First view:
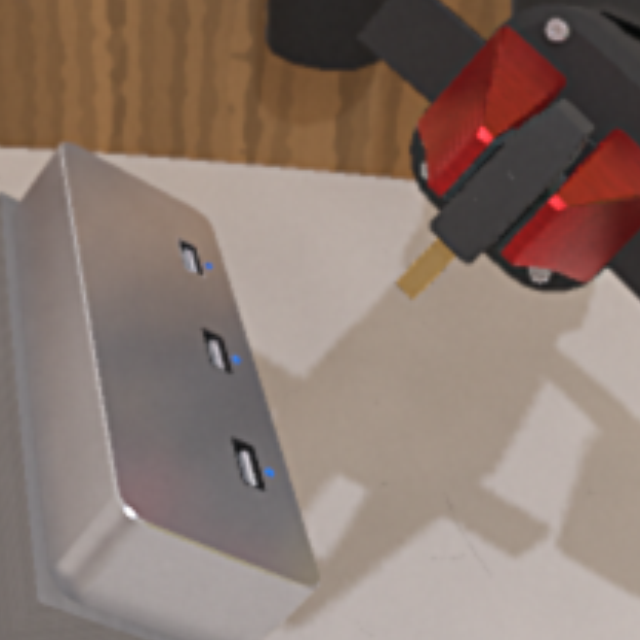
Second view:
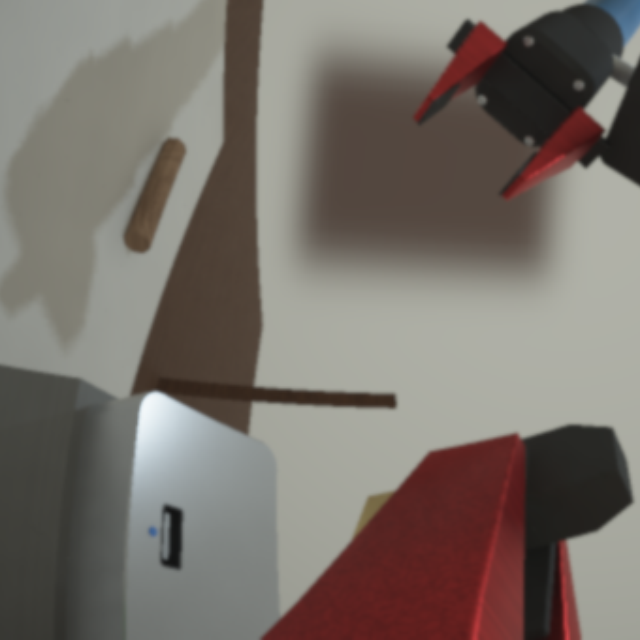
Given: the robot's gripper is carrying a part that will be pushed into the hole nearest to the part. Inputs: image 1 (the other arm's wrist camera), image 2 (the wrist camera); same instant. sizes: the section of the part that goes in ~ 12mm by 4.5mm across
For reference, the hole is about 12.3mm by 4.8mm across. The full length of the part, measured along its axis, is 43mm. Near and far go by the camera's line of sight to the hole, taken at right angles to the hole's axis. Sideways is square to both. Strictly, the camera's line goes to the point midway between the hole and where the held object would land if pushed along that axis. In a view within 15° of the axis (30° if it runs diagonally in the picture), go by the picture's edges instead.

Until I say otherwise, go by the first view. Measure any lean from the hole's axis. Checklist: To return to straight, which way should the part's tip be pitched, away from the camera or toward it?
The tip should be pitched 3° toward the camera.
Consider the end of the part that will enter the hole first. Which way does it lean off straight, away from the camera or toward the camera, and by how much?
Away from the camera, 3°
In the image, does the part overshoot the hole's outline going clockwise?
Yes.
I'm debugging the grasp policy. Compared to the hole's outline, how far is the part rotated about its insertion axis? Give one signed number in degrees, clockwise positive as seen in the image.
37°
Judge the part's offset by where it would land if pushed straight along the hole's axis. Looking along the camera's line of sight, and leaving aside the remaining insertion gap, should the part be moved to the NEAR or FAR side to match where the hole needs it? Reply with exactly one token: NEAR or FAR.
NEAR
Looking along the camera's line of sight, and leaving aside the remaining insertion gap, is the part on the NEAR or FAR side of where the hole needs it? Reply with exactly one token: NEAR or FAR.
FAR
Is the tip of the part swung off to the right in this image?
No.
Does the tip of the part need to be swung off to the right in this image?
Yes.
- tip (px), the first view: [411, 283]
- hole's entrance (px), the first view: [248, 463]
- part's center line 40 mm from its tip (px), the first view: [564, 127]
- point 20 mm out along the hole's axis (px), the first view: [312, 393]
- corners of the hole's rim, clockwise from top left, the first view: [232, 438], [251, 447], [263, 489], [244, 481]
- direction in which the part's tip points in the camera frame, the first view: [-0.60, 0.59, 0.55]
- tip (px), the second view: [365, 528]
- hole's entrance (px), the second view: [171, 537]
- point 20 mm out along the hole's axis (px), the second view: [240, 535]
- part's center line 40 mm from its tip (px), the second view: [604, 469]
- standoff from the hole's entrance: 48.5 mm
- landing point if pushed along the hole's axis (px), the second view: [169, 540]
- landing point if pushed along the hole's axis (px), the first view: [249, 462]
